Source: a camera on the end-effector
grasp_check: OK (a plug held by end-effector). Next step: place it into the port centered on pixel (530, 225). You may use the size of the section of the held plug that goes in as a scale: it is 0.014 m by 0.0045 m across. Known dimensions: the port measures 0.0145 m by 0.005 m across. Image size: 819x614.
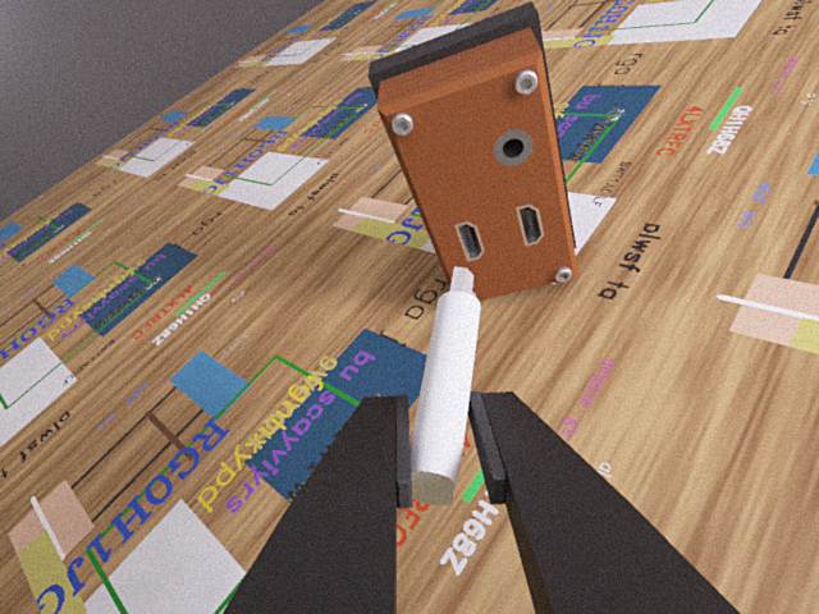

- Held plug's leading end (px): (462, 287)
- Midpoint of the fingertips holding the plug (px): (438, 403)
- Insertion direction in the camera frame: [0.01, -0.70, 0.71]
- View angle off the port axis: 37.6°
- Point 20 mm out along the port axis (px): (541, 264)
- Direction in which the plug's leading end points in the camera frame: [0.18, -0.77, 0.62]
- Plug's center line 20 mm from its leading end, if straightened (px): (469, 353)
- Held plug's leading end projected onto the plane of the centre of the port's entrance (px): (452, 178)
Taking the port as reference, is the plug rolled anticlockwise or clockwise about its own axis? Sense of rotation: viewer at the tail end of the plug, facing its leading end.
Clockwise
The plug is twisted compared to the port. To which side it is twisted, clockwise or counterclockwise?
Clockwise
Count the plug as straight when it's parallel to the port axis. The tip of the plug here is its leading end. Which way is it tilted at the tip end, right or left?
right
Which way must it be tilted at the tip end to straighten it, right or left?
left
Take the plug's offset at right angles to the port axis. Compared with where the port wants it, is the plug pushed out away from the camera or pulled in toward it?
Pulled in
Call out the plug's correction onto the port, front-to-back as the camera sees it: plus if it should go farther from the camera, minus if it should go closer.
+23.5 mm
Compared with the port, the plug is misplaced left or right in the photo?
Left
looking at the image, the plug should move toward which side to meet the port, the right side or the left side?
the right side
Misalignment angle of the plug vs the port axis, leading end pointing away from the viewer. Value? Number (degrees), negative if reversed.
-3.4
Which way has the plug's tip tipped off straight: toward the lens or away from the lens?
Toward the lens, by 3.4°.
